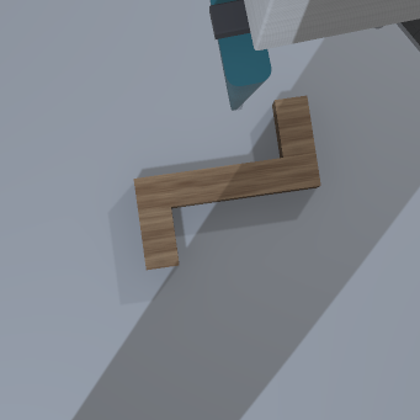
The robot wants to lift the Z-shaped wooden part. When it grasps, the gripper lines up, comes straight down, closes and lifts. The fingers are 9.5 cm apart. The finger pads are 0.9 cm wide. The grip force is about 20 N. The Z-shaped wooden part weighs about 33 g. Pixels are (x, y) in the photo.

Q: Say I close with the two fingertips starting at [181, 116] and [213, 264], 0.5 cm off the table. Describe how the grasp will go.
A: It's held firmly, and lifts cleanly.
